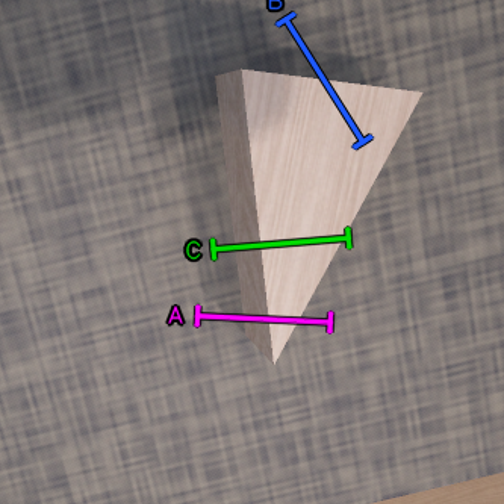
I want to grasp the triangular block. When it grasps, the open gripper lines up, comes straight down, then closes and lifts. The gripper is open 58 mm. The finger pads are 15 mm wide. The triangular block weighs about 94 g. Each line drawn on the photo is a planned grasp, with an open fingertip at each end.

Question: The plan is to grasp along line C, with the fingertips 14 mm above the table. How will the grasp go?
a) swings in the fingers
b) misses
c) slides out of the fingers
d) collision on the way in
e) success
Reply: e
